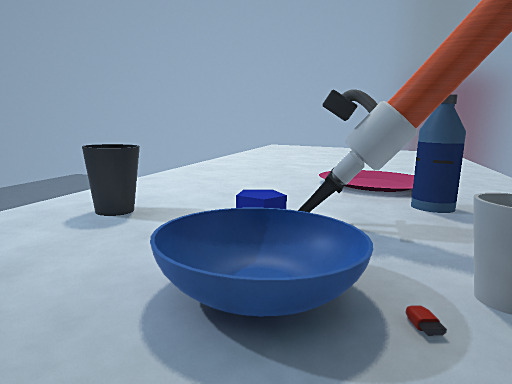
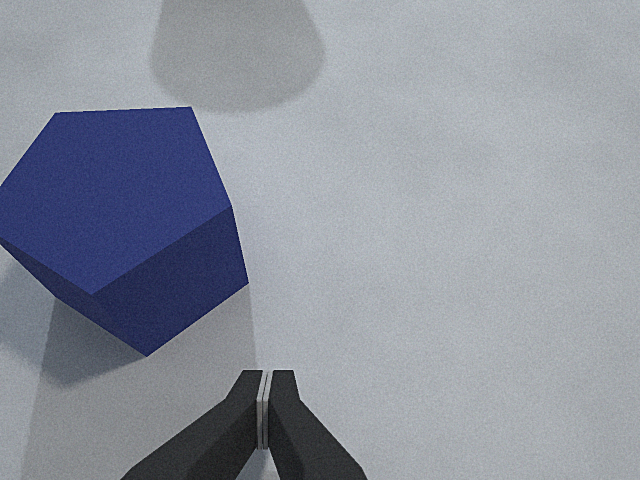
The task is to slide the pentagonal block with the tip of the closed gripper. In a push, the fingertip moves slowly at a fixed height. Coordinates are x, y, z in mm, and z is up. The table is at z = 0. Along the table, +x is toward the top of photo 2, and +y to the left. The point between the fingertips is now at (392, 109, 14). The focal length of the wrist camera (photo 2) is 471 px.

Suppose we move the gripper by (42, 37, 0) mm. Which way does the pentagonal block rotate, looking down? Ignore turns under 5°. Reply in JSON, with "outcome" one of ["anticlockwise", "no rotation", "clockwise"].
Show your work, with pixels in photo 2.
The push goes from (268, 392) to (157, 255).
In photo 2, it goes mostly up.
The center of mass is at (136, 227). Projected to the push's height, it's at (144, 241).
The push's line passes through the center of mass.
Pushing up, through the center of mass, slides it with almost no turn.
Answer: {"outcome": "no rotation"}
